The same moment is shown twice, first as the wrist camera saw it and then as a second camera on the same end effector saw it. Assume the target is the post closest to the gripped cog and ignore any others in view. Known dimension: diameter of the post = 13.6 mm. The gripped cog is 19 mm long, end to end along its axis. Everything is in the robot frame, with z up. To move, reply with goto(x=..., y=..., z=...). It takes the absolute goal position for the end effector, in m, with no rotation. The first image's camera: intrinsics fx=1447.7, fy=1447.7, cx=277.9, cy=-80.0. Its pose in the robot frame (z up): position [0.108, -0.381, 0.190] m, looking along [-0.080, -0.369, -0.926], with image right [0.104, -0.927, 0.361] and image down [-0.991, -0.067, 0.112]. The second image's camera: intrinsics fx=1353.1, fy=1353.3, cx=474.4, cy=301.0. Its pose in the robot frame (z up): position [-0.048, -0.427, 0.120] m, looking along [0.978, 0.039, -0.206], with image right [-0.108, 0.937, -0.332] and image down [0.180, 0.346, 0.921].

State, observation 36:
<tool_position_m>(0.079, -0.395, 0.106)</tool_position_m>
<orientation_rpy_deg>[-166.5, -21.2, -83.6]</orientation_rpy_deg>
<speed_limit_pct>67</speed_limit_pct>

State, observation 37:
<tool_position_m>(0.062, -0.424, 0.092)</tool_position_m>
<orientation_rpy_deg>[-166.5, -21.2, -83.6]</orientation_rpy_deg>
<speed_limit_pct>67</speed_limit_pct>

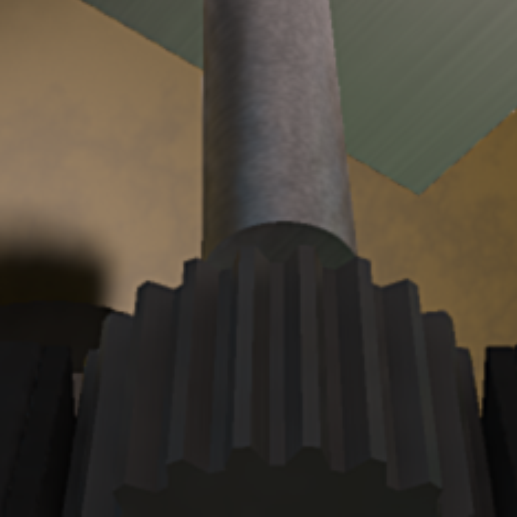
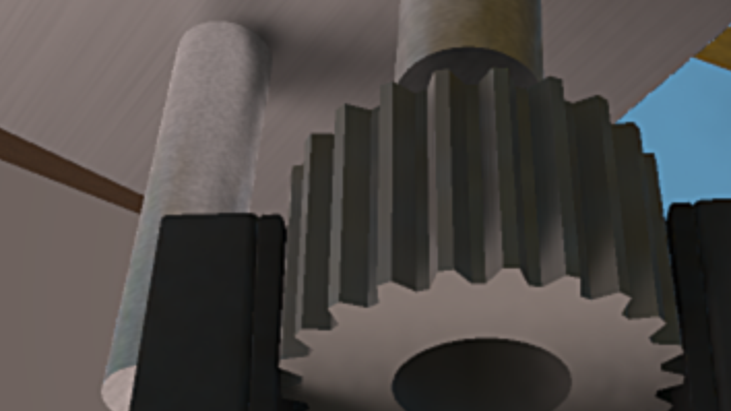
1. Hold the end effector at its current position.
goto(x=0.062, y=-0.424, z=0.092)
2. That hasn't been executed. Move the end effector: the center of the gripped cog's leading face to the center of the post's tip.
goto(x=0.068, y=-0.427, z=0.082)
